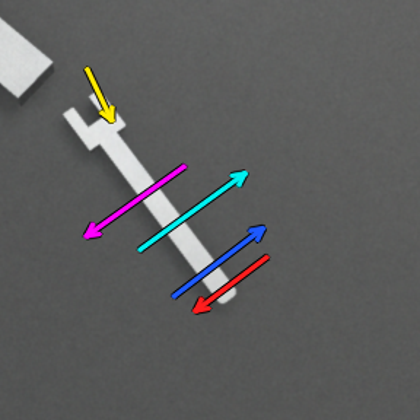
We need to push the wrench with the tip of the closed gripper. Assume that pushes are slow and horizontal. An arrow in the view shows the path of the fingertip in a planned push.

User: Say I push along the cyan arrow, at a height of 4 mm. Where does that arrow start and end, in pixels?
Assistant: From (140, 249) to (244, 173)

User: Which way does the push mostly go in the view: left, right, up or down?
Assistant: right

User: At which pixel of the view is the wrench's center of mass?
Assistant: (145, 189)

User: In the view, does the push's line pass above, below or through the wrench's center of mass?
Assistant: Below it

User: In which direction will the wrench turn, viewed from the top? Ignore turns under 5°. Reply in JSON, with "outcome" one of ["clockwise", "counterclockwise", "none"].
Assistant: {"outcome": "counterclockwise"}
